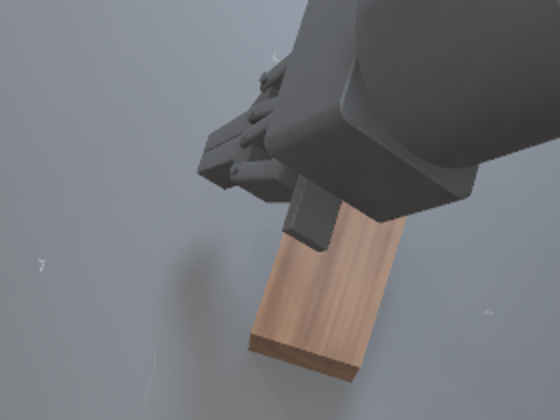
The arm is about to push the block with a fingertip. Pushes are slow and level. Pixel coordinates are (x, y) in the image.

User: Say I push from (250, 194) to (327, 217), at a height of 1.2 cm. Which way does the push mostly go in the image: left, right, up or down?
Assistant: right

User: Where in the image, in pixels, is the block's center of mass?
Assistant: (326, 282)

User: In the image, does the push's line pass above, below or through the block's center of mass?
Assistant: Above it

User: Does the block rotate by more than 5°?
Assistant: Yes.
